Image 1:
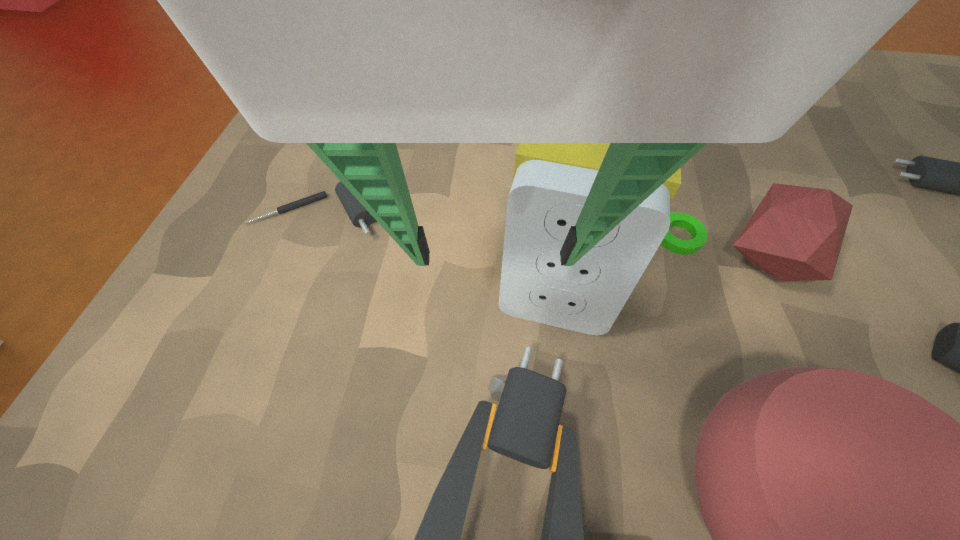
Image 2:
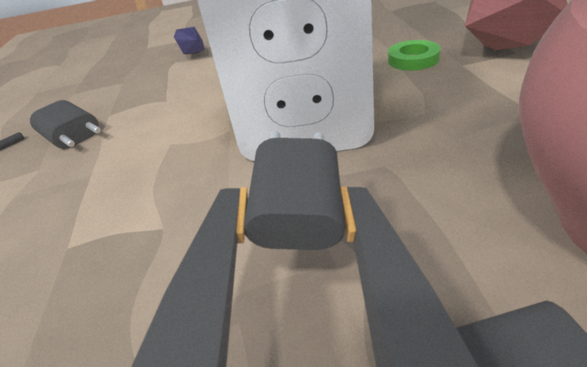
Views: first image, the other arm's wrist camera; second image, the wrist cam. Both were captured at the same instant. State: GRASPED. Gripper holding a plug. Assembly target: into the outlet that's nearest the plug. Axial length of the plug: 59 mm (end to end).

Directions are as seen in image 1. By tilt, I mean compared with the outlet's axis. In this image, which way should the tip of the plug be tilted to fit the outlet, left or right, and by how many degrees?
Left, 4 degrees
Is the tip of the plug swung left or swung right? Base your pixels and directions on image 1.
It's swung right.
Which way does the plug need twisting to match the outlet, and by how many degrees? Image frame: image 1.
Counterclockwise, 9°
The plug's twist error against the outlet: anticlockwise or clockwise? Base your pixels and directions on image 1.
The twist error is clockwise.
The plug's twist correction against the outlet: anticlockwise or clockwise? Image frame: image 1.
The twist correction is anticlockwise.
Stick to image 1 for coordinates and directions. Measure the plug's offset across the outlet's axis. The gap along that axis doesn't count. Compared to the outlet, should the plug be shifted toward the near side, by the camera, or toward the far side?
Toward the far side, 5.1 mm.
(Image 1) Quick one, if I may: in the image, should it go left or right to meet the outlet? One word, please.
right
